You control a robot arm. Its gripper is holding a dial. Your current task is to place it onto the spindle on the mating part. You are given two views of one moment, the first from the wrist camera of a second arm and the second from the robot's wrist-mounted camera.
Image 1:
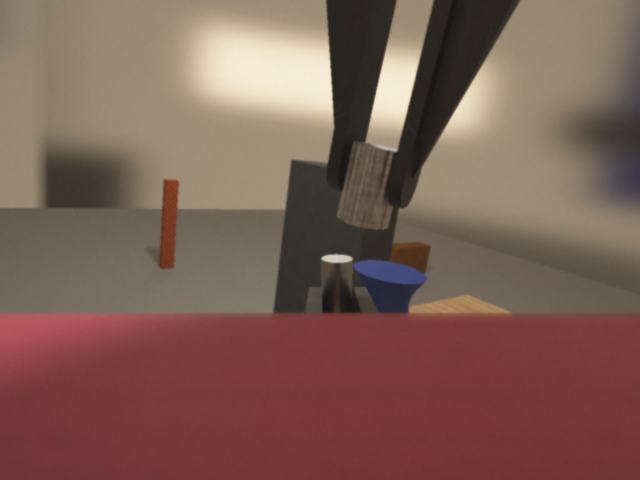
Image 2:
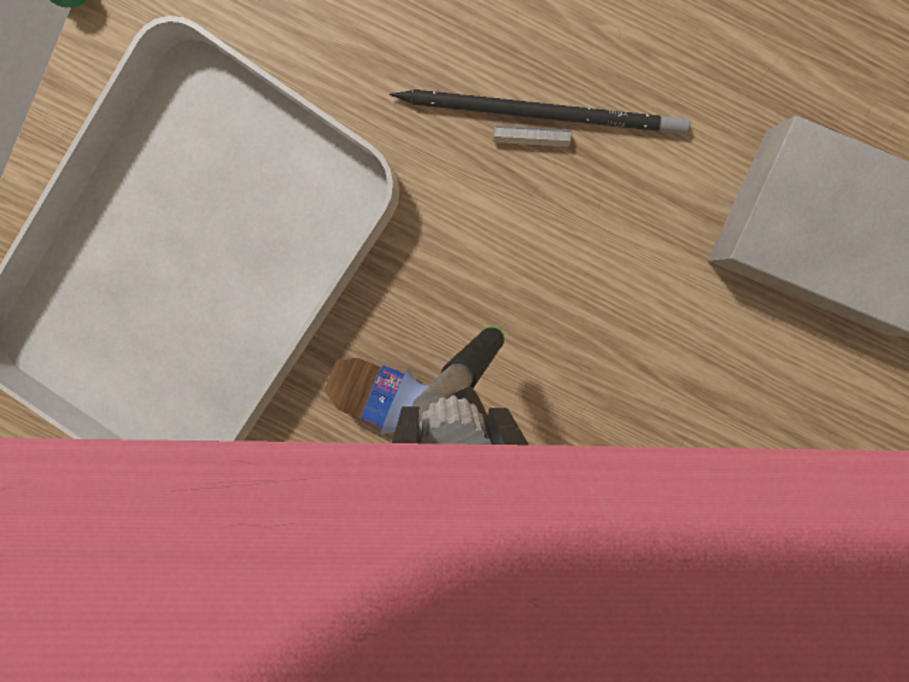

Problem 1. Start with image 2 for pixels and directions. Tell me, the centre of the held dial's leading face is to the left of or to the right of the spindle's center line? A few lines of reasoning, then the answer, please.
Leading end at [452, 428], spindle at [429, 411]
Gap along the axis ≈ 11.6 mm
Pushed straight on, it lands at [460, 414]
Its miss has a component of 31.4 px to the right
Scale that way ≈ 4.11 px/mm
Offset = 31.4 / 4.11 = 7.6 mm
Answer: right
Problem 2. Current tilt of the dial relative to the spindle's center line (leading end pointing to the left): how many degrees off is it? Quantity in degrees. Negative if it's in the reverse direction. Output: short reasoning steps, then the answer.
Leading end at [452, 428]
10 mm back along its center line: [453, 441]
If it were straight, that would be at [443, 441]
The difference has a component of 9.9 px to the right
At about 4.84 px/mm, that's 9.9 / 4.84 = 2.0 mm
Its rear end leans asin(2.0 / 10) = 12° that way, so its leading end points to the left
Answer: 12
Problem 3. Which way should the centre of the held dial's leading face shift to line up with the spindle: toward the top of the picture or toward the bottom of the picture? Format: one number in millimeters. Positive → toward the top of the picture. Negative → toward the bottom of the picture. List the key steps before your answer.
Leading end at [452, 428], spindle at [429, 411]
Gap along the axis ≈ 11.6 mm
Pushed straight on, it lands at [460, 414]
Its miss has a component of 2.3 px toward the bottom of the picture
Scale that way ≈ 4.08 px/mm
Offset = 2.3 / 4.08 = 0.6 mm
Answer: 0.6
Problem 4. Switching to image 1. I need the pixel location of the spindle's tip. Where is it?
[337, 258]
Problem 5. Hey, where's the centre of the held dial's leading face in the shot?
[362, 221]
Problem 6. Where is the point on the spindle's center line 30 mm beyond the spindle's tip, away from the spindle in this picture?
[338, 152]
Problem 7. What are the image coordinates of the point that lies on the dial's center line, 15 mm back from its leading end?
[374, 167]
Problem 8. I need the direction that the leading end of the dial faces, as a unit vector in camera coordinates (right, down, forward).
[-0.19, 0.94, 0.29]
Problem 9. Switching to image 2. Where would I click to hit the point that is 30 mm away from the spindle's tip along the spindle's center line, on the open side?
[396, 449]
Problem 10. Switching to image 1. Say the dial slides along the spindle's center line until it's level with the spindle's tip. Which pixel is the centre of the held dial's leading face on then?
[361, 261]
